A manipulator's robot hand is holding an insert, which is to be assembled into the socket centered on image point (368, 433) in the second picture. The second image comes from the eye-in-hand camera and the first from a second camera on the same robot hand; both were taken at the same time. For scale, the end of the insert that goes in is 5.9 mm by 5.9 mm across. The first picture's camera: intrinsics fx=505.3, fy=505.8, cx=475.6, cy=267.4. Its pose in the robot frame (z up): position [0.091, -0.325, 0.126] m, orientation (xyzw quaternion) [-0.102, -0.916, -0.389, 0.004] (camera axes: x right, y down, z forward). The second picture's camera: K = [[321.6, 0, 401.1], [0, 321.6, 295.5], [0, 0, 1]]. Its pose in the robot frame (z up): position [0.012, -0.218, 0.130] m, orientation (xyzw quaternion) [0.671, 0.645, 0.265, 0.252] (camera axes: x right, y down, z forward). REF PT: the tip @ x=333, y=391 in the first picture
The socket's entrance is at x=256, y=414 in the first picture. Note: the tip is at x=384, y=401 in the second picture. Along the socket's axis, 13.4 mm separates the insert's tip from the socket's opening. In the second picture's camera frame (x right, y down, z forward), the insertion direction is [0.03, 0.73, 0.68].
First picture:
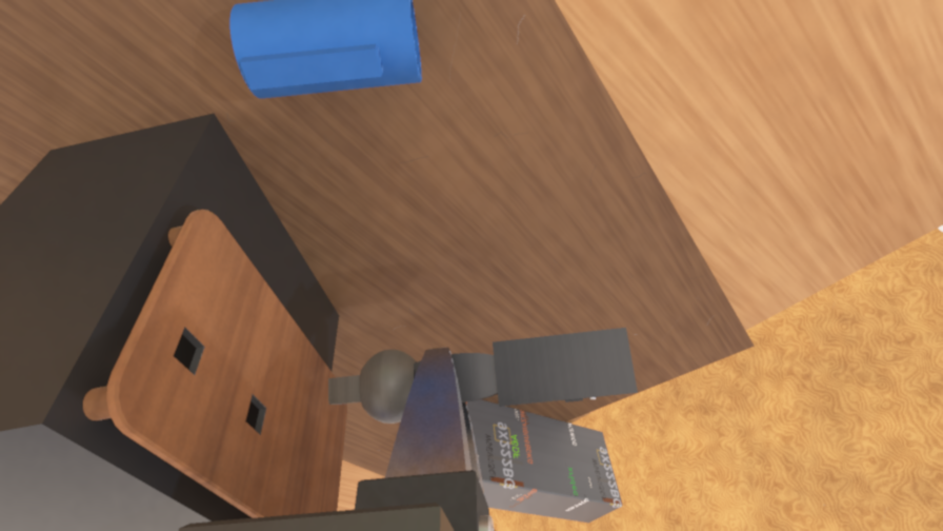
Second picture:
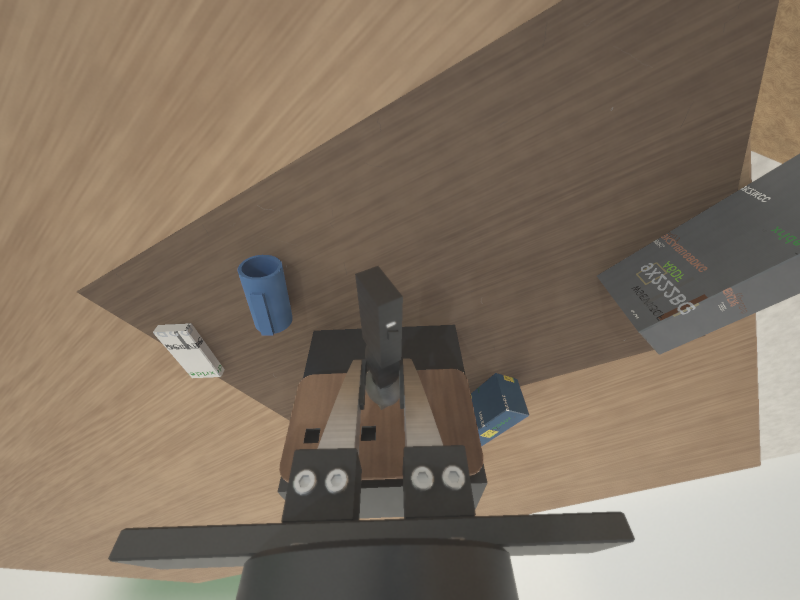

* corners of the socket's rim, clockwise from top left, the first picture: x=252, y=394, x=266, y=408, x=260, y=434, x=245, y=421
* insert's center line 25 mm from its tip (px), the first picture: x=437, y=380
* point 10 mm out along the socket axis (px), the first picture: x=300, y=406
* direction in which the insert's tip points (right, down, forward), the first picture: [-0.99, 0.12, 0.08]
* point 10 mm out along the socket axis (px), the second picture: x=366, y=422
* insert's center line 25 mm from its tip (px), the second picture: x=382, y=370
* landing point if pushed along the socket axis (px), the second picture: x=386, y=416
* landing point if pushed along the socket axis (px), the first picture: x=278, y=401

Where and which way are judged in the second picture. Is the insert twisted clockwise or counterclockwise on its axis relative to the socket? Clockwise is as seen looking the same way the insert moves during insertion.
counterclockwise

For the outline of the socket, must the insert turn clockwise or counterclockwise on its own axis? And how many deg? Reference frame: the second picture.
28 deg clockwise

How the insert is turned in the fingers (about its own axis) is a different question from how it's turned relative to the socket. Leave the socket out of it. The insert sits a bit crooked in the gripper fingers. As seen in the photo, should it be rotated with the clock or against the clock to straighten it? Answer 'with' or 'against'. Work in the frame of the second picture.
with

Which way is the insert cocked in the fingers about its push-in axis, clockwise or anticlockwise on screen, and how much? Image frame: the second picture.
anticlockwise, 28°

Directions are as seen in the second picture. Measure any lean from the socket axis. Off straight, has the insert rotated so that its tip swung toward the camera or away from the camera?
Away from the camera

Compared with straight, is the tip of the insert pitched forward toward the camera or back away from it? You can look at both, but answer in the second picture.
The tip is pitched back away from the camera.

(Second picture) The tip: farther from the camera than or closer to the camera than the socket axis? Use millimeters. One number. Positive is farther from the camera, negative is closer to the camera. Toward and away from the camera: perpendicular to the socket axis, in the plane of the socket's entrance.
+6

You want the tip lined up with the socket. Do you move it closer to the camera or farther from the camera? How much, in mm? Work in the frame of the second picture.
6 mm closer

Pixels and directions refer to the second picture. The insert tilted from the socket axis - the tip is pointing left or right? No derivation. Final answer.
left

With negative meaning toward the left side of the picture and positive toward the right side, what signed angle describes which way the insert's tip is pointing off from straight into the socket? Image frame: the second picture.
-2°

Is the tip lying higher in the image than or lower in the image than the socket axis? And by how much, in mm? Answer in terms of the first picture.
2 mm higher

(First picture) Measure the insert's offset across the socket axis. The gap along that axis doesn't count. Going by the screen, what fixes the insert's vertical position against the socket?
Bring it lower

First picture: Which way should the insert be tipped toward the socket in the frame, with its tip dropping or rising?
dropping

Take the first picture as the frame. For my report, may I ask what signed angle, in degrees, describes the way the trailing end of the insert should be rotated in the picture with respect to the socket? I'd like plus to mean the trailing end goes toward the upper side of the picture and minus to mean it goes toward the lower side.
+4°
